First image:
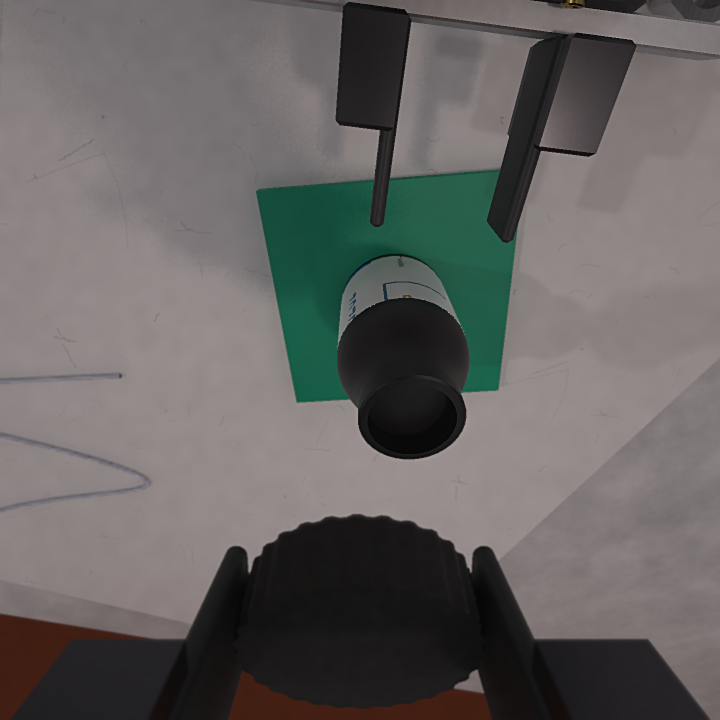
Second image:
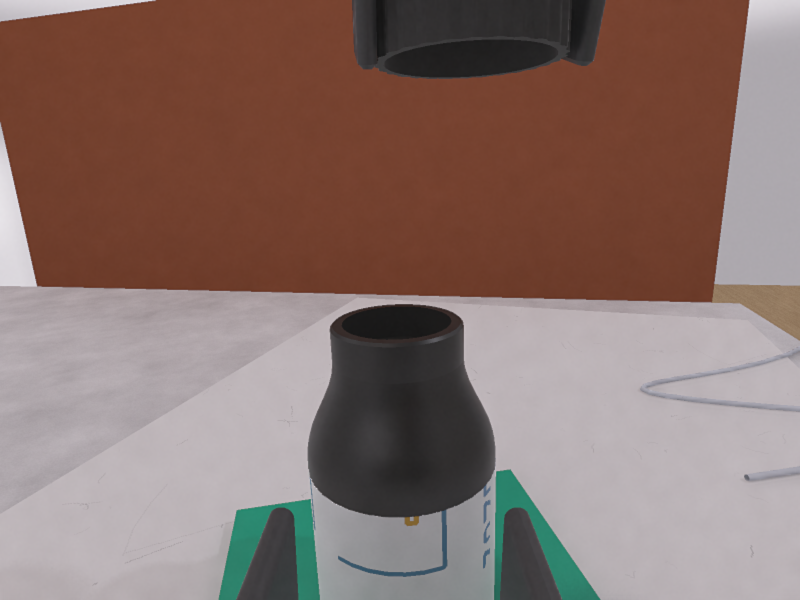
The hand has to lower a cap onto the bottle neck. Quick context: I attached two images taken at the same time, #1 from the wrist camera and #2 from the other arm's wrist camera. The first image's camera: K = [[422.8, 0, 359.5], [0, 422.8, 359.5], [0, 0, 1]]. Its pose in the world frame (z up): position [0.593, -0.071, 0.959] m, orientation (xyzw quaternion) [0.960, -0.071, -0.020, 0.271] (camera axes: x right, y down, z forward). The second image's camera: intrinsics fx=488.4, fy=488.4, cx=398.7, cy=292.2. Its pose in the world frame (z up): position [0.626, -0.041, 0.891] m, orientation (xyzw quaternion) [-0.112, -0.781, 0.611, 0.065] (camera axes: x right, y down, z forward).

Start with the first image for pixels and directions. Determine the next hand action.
Move the cap 0.0158 m right and 0.0127 m to the far side. Then guide it straight on.

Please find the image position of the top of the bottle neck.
(412,421)

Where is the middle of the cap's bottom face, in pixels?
(360,586)

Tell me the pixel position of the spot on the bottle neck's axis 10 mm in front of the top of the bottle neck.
(415,442)

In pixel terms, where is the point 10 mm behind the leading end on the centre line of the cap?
(360,644)

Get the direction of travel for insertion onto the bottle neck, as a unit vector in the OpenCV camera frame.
[0.00, -0.52, 0.85]

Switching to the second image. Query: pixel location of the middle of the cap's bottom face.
(468,61)

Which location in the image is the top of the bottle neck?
(396,321)

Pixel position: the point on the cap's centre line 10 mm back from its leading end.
(468,10)

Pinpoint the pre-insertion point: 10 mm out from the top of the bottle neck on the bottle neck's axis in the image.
(395,284)

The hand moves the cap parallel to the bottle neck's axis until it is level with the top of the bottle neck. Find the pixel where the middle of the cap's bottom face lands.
(469,329)

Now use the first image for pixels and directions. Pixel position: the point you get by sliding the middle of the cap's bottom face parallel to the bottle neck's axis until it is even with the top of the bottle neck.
(360,394)

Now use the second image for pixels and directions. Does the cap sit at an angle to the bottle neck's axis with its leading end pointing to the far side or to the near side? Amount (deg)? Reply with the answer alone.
0 degrees
